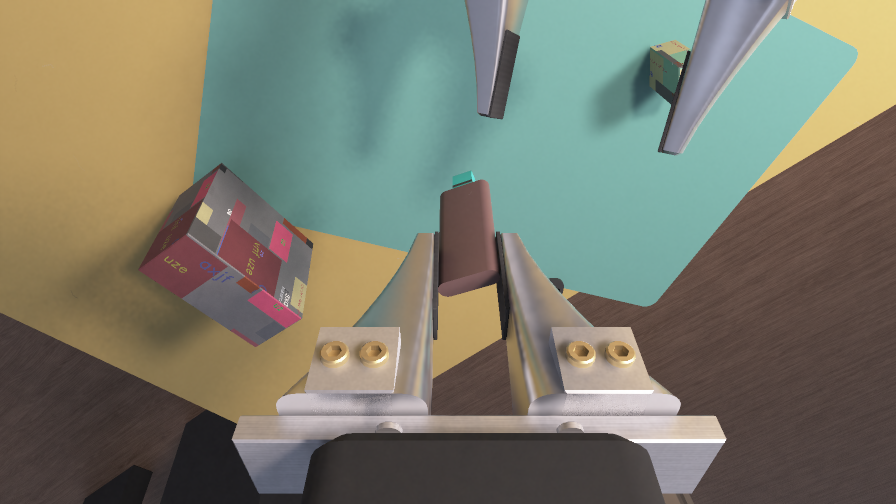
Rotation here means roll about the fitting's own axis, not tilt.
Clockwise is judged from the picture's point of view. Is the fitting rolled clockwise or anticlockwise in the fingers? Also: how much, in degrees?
21.5° anticlockwise
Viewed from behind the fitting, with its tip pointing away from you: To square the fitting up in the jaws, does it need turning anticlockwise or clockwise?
Clockwise
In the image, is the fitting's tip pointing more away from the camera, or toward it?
Away
